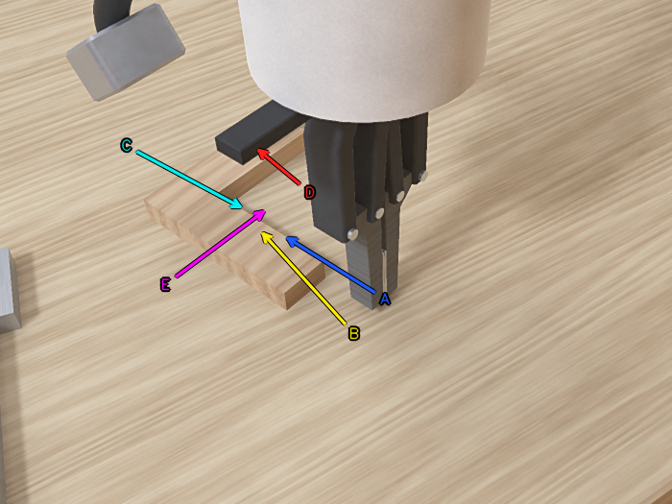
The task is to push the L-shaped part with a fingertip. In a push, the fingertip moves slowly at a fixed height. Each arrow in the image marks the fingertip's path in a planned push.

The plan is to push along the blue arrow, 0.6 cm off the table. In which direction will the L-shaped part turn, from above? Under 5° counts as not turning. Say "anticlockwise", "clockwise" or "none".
none
